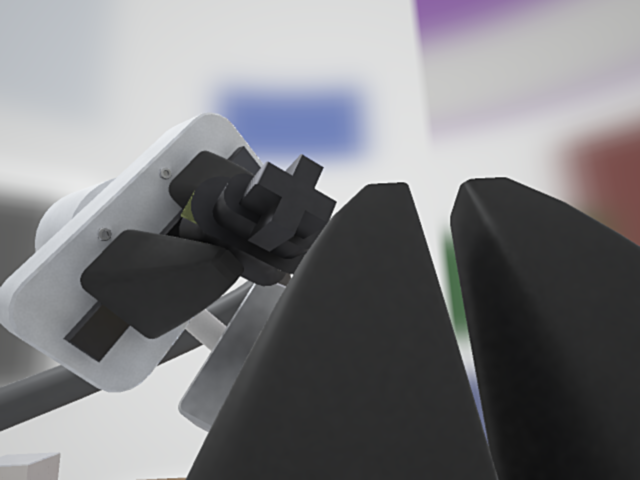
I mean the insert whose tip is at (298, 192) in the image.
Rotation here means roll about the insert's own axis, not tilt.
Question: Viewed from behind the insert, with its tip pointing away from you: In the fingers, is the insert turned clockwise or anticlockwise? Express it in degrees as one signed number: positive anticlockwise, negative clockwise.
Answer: -11

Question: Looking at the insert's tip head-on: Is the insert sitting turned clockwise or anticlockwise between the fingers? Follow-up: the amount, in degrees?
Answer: anticlockwise, 11°

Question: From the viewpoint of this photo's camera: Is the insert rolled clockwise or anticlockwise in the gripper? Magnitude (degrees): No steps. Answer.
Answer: anticlockwise, 11°
